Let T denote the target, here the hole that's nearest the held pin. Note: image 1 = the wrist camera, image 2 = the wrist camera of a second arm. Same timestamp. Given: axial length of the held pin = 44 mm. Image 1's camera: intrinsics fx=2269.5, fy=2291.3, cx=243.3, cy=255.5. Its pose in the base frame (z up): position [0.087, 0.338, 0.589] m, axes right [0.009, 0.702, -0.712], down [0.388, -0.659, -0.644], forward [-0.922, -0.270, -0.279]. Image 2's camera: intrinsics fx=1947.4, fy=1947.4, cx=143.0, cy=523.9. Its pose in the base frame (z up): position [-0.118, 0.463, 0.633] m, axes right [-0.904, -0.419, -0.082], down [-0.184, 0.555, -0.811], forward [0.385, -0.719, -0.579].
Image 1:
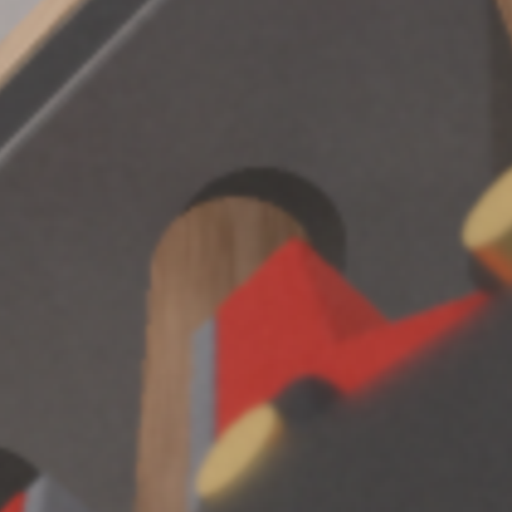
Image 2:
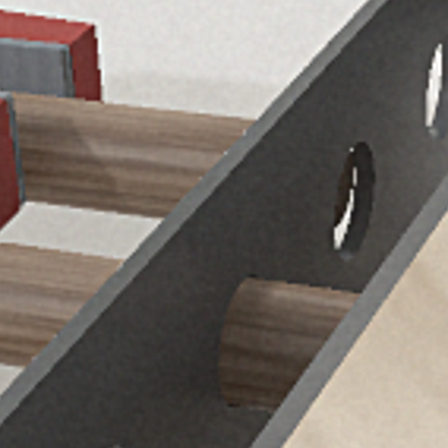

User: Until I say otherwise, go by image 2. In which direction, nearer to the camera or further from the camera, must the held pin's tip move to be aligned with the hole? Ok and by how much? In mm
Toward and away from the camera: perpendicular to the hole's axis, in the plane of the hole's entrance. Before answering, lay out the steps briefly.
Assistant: Image 2: tip at [339, 186], hole at [334, 198]
Image 1: tip at [235, 267], hole at [260, 249]
Let g be the gap along the axis, d the offset away from image 2's camera, and s the offset downward in image 2
s ≈ -1.3 mm
In image 2 it looks -0.4 mm out along the axis: 0.95 g - 0.32 d = -0.4
In image 1 it looks 1.1 mm out along the axis: 0.39 g + 0.87 d + 0.3 s = 1.1
Solving: g = 0.1 mm, d = 1.7 mm
=> 1.7 mm nearer
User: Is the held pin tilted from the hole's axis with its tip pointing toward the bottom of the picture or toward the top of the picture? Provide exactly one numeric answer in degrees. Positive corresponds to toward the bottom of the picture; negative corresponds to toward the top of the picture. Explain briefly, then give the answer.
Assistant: Tip at [339, 186]
30 mm back along its center line: [73, 153]
If it were straight, that would be at [73, 153]
The difference has a component of 0.0 px toward the bottom of the picture
At about 9.58 px/mm, that's 0.0 / 9.58 = 0.0 mm
Its tail end leans asin(0.0 / 30) = 0° that way
=> 0
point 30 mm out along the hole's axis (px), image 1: [269, 459]
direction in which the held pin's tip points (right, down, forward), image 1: [-0.01, -0.39, 0.92]
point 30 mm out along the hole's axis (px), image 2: [66, 164]
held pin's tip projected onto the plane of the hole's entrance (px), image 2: [341, 186]
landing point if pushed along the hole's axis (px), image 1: [235, 266]
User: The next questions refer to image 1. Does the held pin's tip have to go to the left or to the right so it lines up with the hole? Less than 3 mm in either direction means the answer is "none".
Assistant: none
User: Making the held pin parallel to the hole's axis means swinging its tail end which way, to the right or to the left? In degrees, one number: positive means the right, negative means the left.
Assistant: 0
